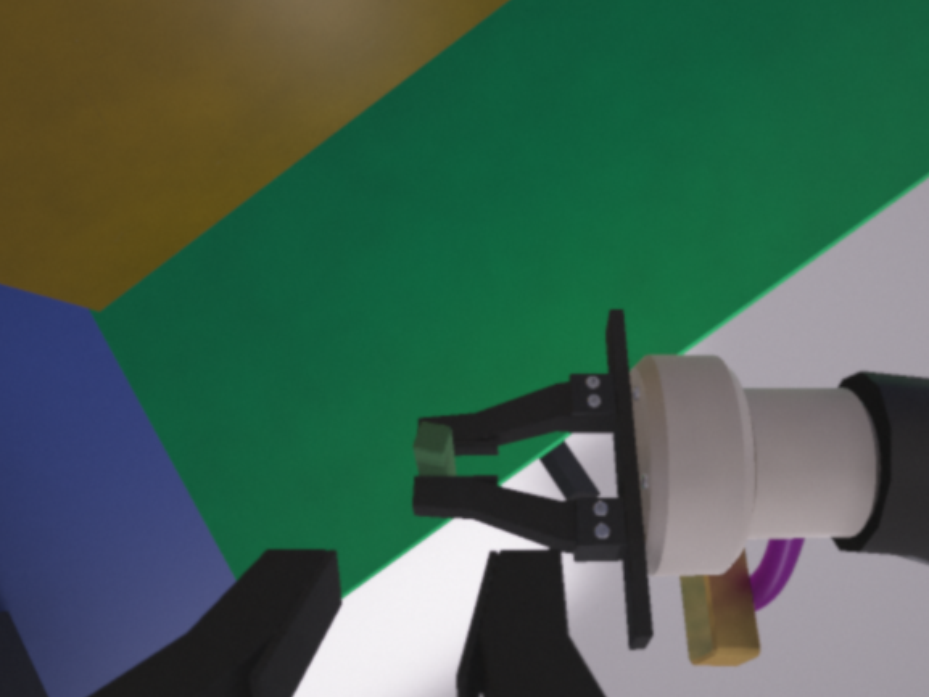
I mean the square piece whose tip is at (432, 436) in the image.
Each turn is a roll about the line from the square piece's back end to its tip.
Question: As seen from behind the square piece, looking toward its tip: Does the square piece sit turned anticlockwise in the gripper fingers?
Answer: yes
